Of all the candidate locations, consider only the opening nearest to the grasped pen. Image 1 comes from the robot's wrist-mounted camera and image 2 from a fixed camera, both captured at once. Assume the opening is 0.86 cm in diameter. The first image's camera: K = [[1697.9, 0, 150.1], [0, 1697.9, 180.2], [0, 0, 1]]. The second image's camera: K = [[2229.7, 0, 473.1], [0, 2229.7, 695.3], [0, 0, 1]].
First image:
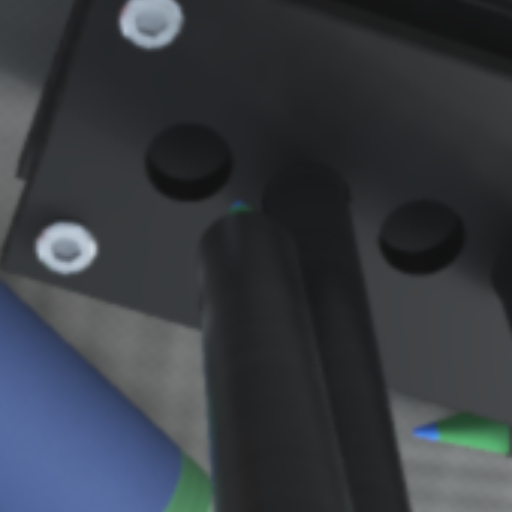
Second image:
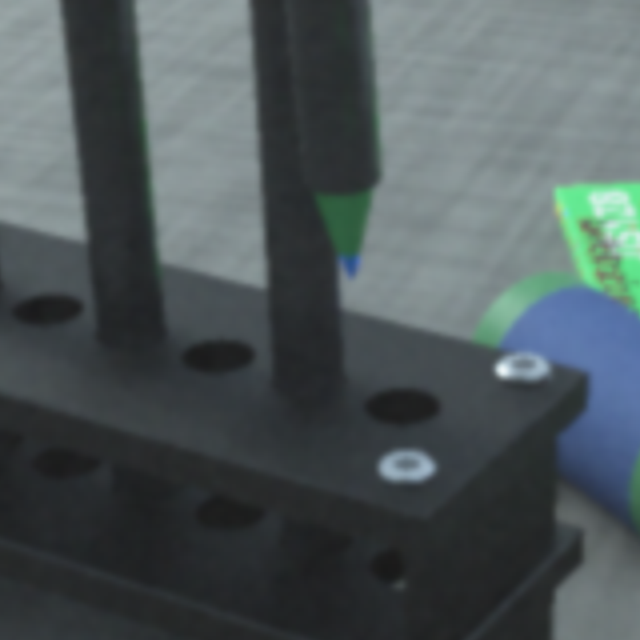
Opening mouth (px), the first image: (188, 163)
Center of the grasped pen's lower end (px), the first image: (238, 206)
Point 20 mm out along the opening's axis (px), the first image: (190, 263)
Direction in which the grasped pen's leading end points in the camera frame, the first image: [0.00, -0.34, 0.94]
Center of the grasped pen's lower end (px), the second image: (351, 276)
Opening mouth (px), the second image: (402, 406)
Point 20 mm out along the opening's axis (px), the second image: (398, 236)
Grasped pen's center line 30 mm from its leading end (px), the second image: (328, 3)
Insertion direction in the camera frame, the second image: [0.00, 0.81, 0.59]
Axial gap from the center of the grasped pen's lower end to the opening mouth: 0.0170 m
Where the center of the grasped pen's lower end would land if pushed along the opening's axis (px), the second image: (357, 420)
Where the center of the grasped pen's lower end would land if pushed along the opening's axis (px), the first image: (232, 125)

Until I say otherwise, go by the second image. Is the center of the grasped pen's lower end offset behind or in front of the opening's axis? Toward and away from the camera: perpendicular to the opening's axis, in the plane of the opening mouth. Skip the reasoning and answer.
In front

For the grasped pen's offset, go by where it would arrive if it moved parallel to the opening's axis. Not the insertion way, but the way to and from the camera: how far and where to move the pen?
3.0 mm farther from the camera

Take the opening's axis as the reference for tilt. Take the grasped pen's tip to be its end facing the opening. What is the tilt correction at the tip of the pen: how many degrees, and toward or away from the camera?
6.5° toward the camera

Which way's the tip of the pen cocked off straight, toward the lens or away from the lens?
Away

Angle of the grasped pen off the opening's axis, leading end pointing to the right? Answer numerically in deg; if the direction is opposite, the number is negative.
2.2

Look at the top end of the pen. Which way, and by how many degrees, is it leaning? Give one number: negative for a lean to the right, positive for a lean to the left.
+2.2°
